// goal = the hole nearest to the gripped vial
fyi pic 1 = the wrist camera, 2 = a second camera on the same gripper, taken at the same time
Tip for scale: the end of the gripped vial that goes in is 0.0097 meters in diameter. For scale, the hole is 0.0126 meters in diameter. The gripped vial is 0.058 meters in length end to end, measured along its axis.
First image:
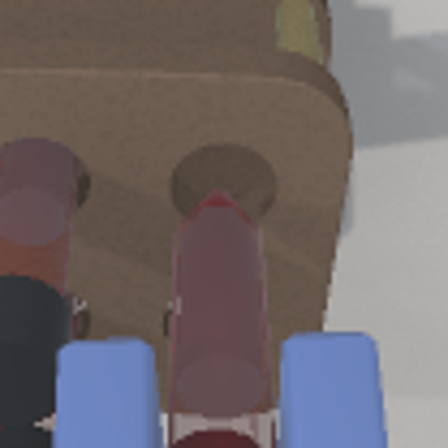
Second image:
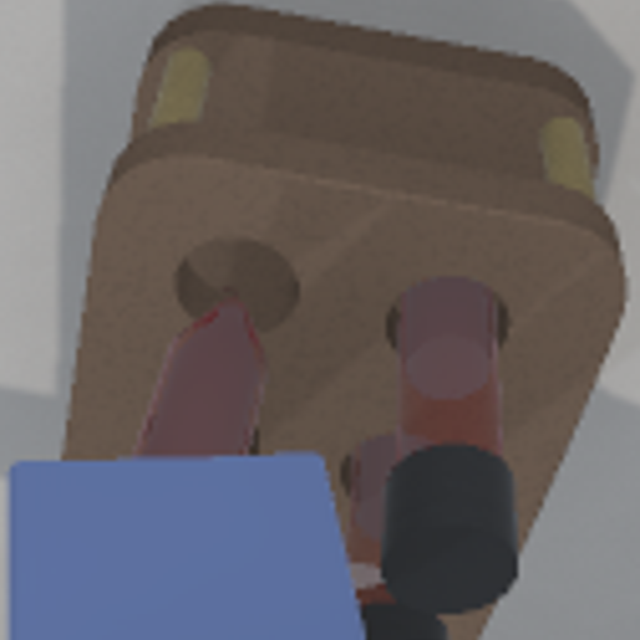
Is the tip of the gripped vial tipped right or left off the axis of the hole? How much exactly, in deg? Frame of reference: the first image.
right, 1 deg
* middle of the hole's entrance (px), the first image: (223, 187)
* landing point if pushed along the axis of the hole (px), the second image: (235, 293)
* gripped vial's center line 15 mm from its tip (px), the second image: (204, 408)
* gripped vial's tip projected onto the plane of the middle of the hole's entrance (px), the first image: (217, 187)
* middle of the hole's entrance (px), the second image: (236, 288)
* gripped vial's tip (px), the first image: (217, 199)
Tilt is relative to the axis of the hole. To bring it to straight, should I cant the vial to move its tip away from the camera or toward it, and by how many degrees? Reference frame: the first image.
Tip toward the camera, 4°
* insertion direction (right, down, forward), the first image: [-0.09, -0.74, 0.67]
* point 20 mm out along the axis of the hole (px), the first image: (228, 302)
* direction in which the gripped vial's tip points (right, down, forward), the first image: [-0.08, -0.69, 0.72]
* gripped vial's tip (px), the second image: (233, 306)
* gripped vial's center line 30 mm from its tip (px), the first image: (220, 372)
